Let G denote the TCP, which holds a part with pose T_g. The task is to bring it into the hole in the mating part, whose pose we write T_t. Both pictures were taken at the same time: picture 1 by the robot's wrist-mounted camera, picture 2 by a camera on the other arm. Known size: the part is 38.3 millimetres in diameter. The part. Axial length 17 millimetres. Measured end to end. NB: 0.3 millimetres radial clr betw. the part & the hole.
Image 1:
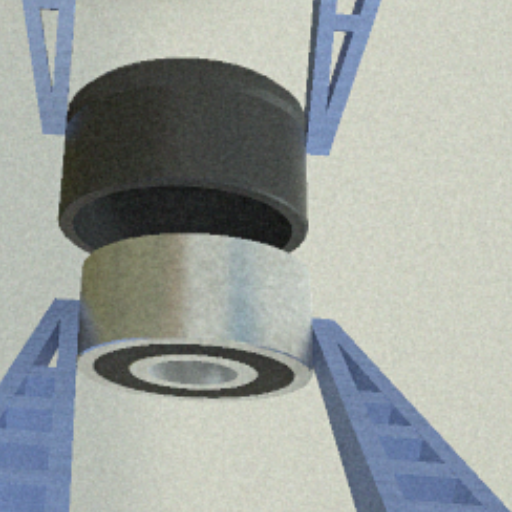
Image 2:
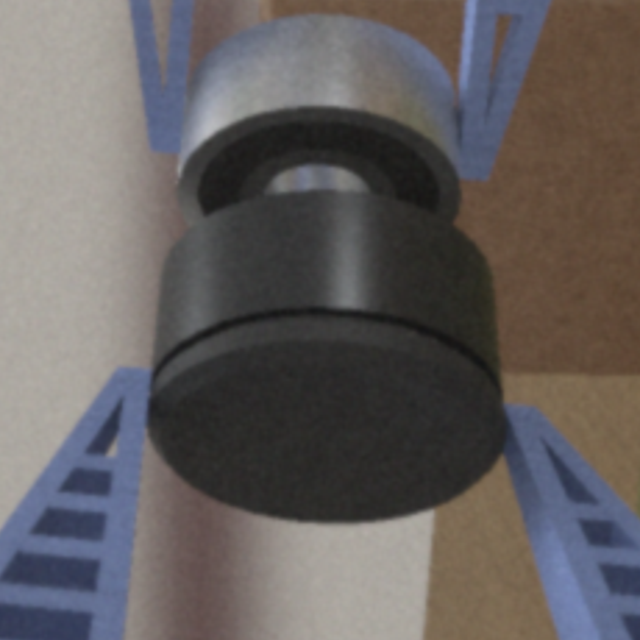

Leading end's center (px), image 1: (194, 276)
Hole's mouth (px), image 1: (181, 231)
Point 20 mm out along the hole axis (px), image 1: (177, 340)
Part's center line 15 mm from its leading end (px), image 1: (192, 363)
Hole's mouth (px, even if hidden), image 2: (324, 290)
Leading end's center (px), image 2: (317, 199)
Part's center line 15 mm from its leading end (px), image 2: (318, 116)
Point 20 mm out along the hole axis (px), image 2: (325, 174)
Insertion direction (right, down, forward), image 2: [-0.09, 0.76, -0.64]
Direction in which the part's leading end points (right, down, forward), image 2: [-0.09, 0.76, -0.64]
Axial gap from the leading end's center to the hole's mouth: 10.5 mm
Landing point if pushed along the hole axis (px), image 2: (316, 262)
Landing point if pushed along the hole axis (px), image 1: (196, 218)
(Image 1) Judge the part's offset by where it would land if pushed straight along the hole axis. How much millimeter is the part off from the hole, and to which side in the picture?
2.5 mm to the right
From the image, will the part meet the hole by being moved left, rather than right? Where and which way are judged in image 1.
Yes
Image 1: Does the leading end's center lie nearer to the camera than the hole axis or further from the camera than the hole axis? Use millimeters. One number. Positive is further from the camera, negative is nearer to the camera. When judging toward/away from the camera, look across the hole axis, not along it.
-5.9
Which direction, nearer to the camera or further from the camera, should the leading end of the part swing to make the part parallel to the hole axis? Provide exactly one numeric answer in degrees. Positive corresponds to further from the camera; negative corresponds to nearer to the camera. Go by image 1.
0
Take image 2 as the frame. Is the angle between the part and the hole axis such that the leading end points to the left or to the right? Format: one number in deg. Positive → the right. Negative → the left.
0
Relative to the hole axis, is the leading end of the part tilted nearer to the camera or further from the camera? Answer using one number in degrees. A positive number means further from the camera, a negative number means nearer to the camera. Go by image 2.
0
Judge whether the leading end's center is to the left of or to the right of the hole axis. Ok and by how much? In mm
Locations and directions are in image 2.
Left, 1.1 mm
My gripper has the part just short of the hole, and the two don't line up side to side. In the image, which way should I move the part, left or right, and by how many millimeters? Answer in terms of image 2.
Right, 1.1 mm
